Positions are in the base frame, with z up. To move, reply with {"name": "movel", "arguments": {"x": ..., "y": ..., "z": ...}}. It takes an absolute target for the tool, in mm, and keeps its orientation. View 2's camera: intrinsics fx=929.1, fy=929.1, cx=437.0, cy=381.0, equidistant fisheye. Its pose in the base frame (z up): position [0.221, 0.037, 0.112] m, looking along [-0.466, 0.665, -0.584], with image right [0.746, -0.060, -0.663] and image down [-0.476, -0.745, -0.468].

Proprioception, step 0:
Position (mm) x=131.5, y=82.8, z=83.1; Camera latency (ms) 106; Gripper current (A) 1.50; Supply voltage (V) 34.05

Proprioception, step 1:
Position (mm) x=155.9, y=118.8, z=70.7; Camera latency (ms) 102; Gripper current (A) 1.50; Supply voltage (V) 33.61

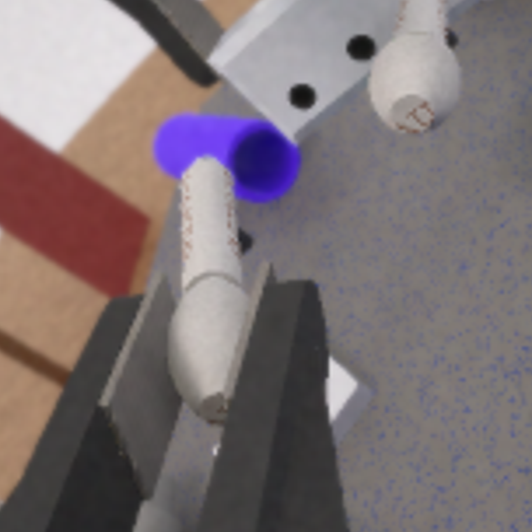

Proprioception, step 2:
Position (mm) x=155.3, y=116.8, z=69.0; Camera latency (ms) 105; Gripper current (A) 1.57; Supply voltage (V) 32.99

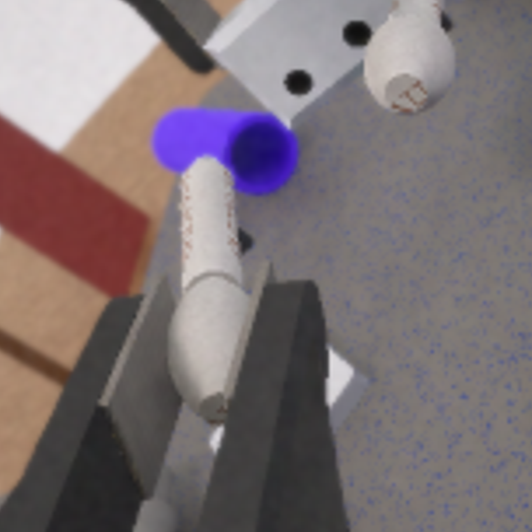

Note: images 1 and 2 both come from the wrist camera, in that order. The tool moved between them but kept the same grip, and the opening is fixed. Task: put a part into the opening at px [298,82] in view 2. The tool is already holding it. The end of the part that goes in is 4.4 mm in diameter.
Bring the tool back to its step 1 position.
{"name": "movel", "arguments": {"x": 155.9, "y": 118.8, "z": 70.7}}
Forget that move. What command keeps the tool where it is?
{"name": "movel", "arguments": {"x": 155.3, "y": 116.8, "z": 69.0}}
